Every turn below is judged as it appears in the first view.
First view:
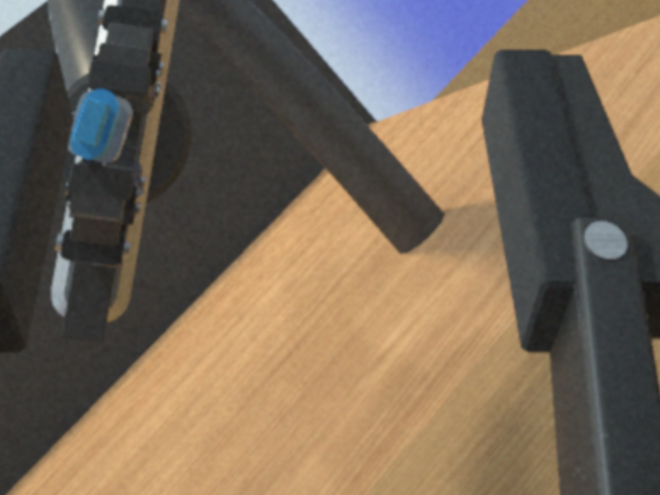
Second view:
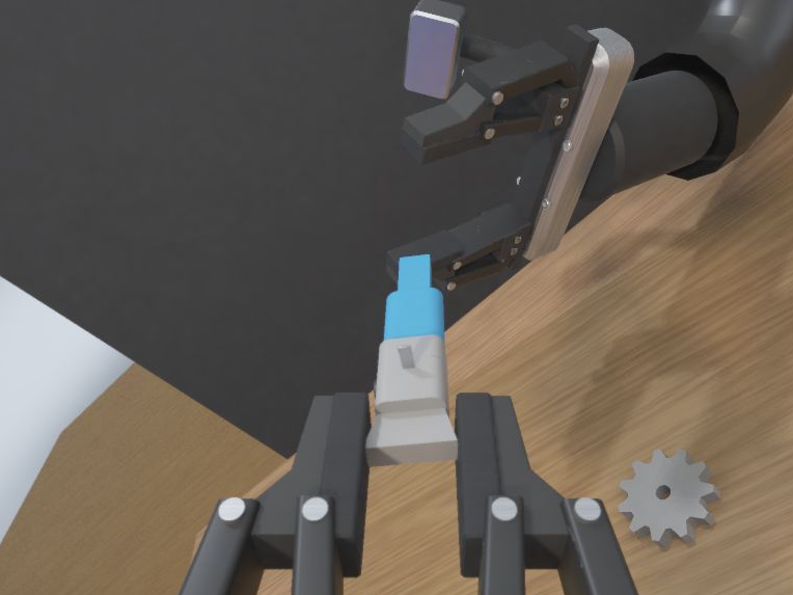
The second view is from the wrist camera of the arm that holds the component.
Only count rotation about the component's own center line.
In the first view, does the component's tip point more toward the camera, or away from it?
toward

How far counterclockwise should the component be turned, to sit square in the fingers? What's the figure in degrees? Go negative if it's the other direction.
8
